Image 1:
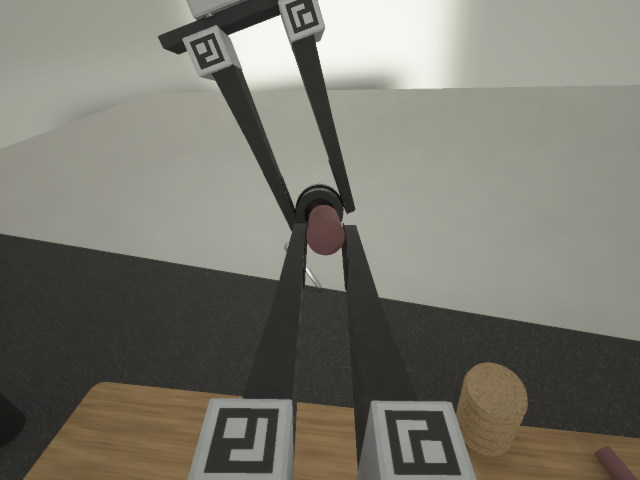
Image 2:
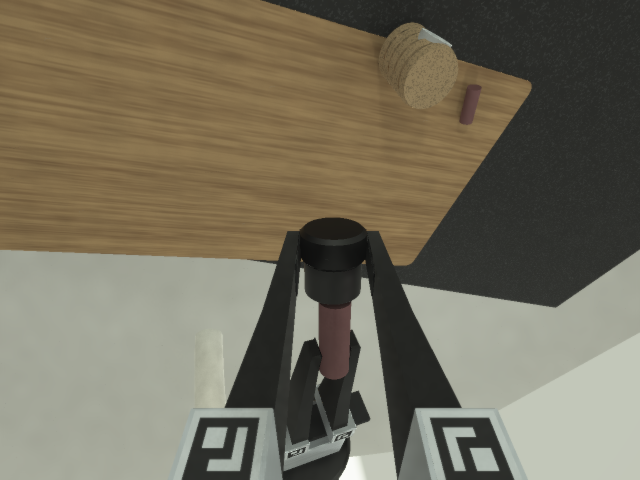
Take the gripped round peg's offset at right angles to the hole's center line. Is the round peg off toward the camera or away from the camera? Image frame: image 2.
away from the camera
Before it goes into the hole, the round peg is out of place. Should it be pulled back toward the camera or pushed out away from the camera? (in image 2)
Pulled back
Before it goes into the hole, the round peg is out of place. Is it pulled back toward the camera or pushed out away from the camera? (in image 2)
Pushed out
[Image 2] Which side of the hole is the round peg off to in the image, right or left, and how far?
Right, 1 mm
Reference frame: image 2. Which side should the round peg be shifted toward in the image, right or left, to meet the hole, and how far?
Left, 1 mm
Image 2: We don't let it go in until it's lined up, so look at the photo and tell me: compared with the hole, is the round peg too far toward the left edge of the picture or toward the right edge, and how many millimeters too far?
Toward the right edge, 1 mm
